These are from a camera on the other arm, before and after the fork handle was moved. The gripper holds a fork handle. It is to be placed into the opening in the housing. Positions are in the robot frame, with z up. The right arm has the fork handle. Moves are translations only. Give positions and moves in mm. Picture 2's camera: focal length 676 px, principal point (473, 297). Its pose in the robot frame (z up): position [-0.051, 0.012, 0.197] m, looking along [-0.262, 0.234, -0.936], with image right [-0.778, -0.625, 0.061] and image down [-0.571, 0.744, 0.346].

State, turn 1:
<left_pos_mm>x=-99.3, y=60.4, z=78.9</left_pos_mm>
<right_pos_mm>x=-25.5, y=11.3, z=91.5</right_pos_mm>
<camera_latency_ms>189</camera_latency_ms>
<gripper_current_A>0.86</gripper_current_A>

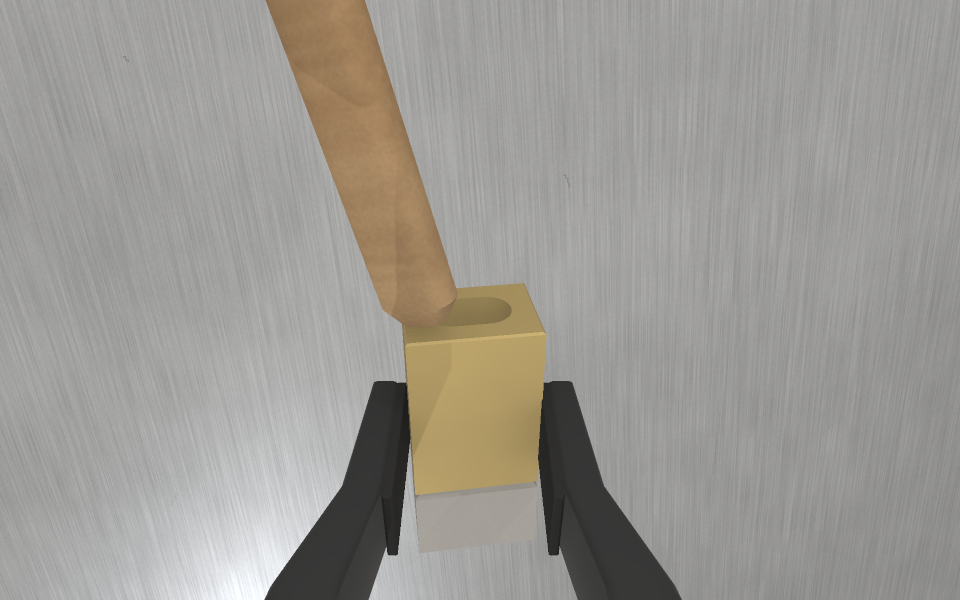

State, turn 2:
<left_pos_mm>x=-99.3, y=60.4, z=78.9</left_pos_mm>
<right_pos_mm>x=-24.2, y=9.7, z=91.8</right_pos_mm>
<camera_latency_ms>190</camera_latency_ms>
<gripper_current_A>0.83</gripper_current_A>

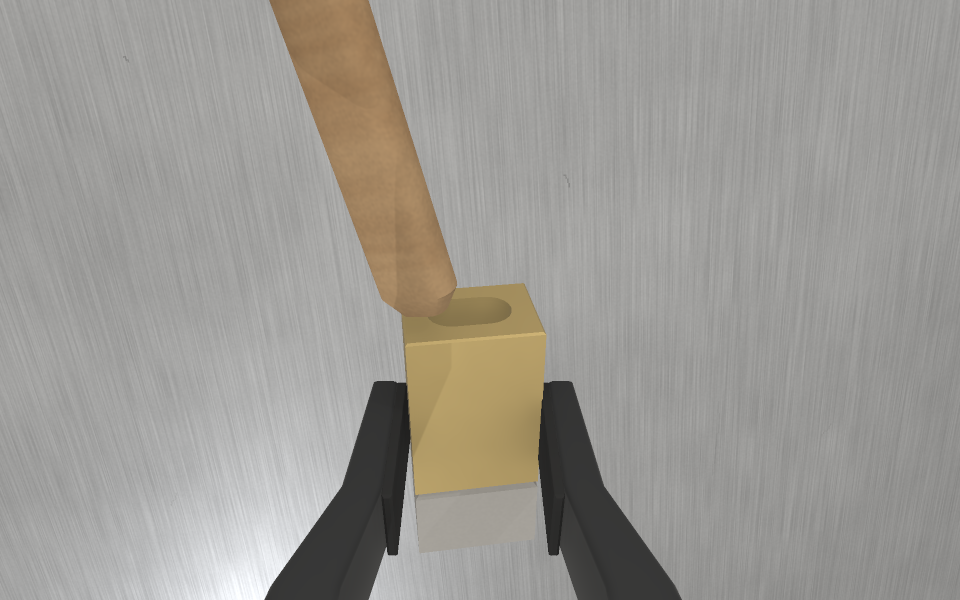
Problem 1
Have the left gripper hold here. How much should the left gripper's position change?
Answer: x=0.0, y=0.0, z=0.0
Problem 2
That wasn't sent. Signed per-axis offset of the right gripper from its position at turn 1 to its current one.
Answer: x=1.3, y=-1.6, z=0.3
